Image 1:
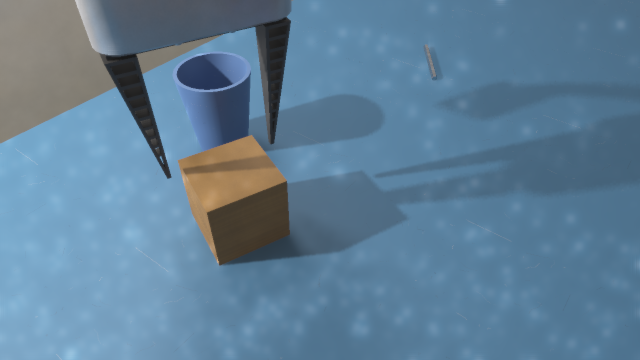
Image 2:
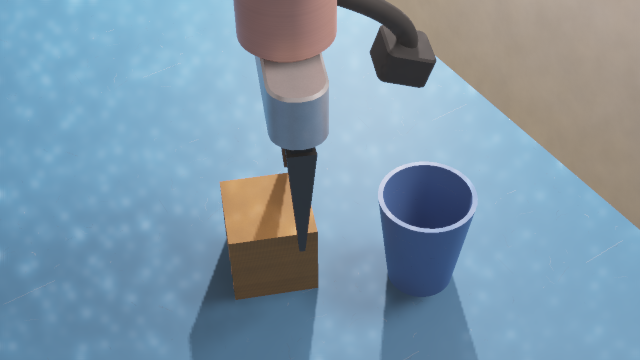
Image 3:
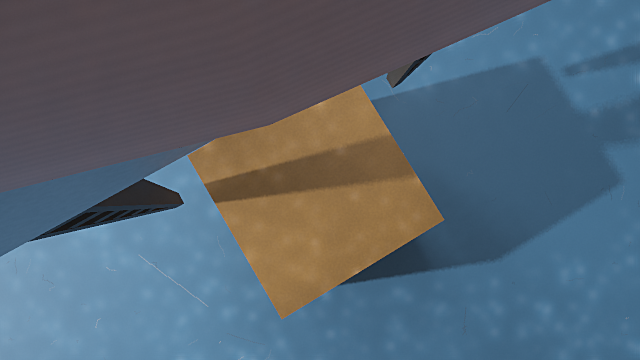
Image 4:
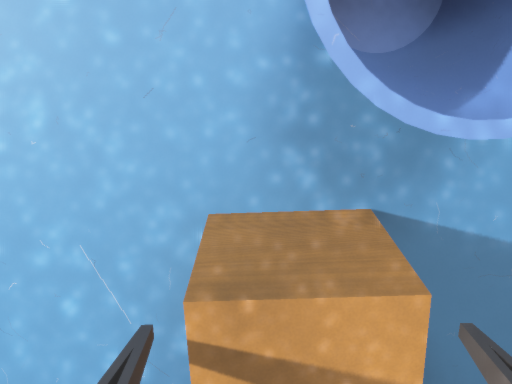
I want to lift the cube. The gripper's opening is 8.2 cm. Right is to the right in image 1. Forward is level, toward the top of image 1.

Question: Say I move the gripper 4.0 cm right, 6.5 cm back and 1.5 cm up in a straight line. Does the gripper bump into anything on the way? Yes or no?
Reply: No
